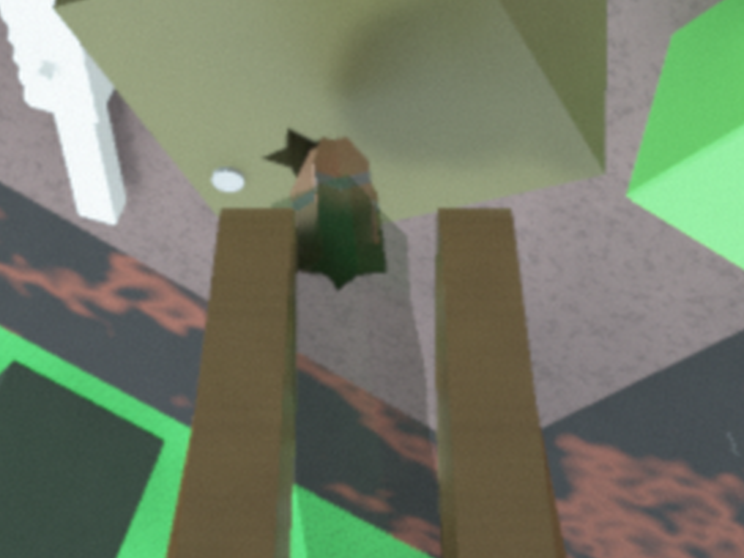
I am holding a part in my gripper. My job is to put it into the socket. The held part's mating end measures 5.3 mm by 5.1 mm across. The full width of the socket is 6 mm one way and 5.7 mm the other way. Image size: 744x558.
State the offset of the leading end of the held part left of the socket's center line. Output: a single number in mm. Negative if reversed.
-1.3

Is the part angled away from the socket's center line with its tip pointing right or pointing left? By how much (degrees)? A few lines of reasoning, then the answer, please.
Tip at [331, 147]
20 mm back along its center line: [365, 445]
If it were straight, that would be at [292, 440]
The difference has a component of 72.7 px right
At about 18.6 px/mm, that's 72.7 / 18.6 = 3.9 mm
Its rear end leans asin(3.9 / 20) = 11° that way, so its tip points left
Answer: 11° left

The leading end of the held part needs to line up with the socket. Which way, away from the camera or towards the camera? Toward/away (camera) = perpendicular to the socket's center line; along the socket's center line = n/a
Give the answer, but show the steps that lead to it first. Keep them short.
Tip at [331, 147], socket at [309, 157]
Gap along the axis ≈ 2.3 mm
Pushed straight in, it lands at [335, 117]
Its miss has a component of 43.2 px towards the camera
Scale that way ≈ 10.26 px/mm
Offset = 43.2 / 10.26 = 4.2 mm
Answer: away

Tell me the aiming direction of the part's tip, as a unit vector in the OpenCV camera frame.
[-0.10, -0.68, 0.73]

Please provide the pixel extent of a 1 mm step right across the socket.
15.9

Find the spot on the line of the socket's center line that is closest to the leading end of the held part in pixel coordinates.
[305, 187]

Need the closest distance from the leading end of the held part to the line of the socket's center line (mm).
4.4
